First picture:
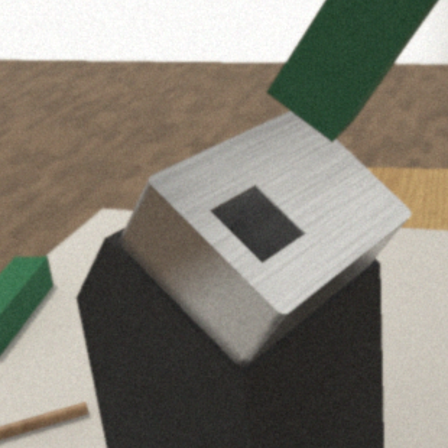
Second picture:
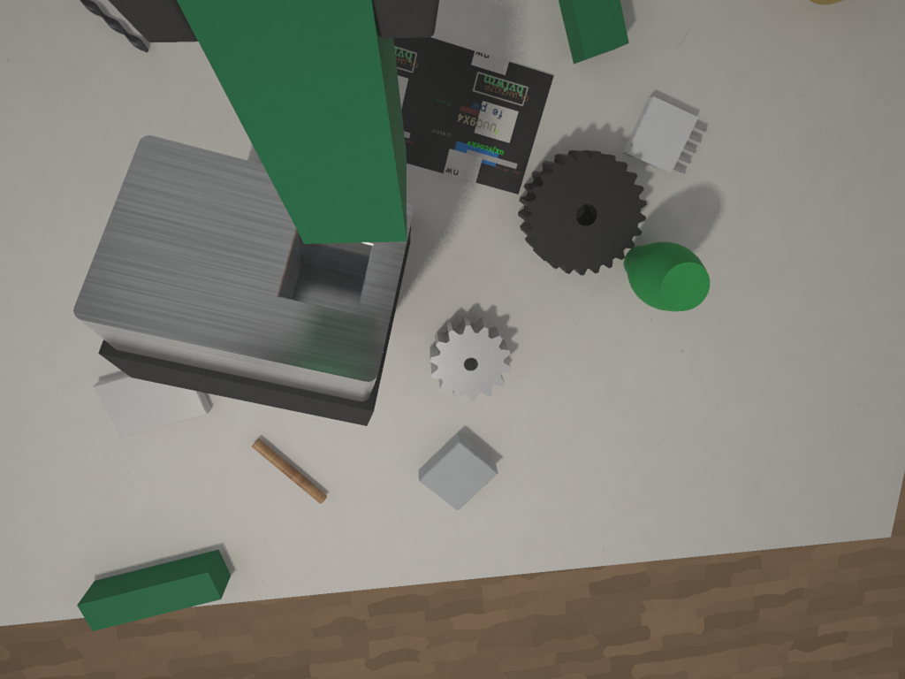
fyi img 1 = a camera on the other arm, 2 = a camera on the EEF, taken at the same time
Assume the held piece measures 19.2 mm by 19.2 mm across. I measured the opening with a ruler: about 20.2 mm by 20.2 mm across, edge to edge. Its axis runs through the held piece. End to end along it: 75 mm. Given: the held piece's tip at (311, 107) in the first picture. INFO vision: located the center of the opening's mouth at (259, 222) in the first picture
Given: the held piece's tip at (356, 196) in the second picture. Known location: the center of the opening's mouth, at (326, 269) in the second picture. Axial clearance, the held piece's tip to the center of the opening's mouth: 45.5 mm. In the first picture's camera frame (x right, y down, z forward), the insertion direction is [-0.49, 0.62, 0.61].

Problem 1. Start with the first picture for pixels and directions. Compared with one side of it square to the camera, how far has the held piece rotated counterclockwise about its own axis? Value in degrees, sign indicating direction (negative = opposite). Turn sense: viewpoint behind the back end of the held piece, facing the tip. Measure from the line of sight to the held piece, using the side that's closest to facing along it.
-7
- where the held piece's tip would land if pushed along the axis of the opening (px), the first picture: (238, 223)

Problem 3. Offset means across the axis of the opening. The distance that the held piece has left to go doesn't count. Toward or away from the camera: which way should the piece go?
Away from the camera

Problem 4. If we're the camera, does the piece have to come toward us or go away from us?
away from us
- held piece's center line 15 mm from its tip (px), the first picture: (345, 58)

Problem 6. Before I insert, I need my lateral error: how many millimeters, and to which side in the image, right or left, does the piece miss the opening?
5 mm, left

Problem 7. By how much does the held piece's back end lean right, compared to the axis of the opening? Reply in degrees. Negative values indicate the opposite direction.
1

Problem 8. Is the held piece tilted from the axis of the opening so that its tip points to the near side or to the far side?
near side
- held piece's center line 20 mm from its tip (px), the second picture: (338, 132)
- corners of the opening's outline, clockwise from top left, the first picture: (210, 210), (256, 185), (304, 233), (262, 262)
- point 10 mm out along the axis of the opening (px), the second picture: (326, 253)
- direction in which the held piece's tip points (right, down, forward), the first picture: [-0.55, 0.70, 0.45]
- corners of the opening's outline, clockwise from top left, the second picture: (297, 226), (372, 244), (356, 313), (278, 295)
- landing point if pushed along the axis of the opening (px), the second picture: (347, 284)
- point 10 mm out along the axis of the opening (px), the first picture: (273, 199)

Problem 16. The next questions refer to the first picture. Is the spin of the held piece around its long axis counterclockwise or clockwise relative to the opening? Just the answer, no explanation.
counterclockwise

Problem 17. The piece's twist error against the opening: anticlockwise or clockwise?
The twist error is anticlockwise.
